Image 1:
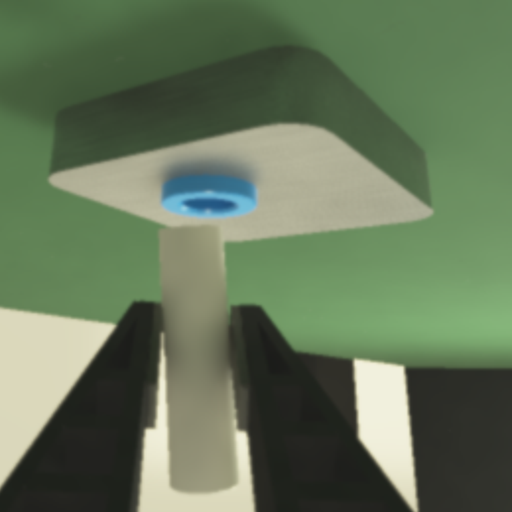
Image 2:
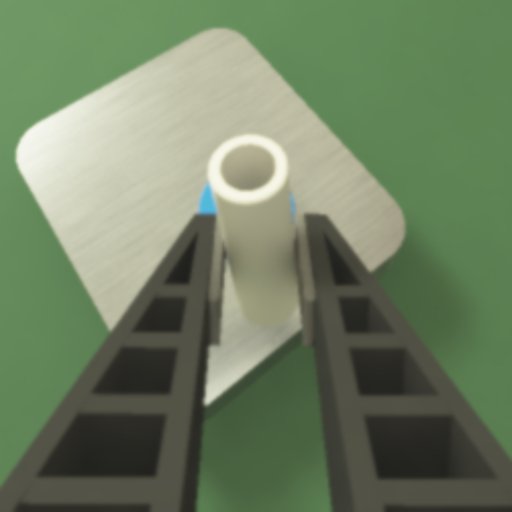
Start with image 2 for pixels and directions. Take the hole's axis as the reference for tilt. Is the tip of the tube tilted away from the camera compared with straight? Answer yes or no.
no
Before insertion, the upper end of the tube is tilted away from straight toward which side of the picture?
Left
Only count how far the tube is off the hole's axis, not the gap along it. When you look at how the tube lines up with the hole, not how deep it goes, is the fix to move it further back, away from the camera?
Yes
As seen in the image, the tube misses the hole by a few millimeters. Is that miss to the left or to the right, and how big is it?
To the right, 5.1 mm
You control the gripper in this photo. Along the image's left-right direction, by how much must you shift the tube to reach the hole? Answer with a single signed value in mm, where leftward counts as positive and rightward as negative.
+5.1 mm
